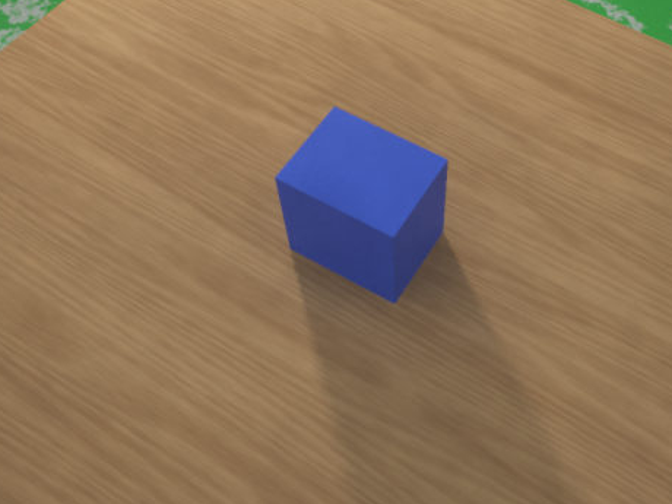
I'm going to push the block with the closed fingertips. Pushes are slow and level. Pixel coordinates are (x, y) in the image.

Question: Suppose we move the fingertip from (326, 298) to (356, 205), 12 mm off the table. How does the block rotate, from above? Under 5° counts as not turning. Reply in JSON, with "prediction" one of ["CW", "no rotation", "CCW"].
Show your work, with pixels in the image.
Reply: In the image, it goes mostly up.
The center of mass is at (365, 206). Projected to the push's height, it's at (366, 228).
The push's line passes left of the center of mass.
Pushing up, left of the center of mass, turns it clockwise.
Answer: {"prediction": "CW"}
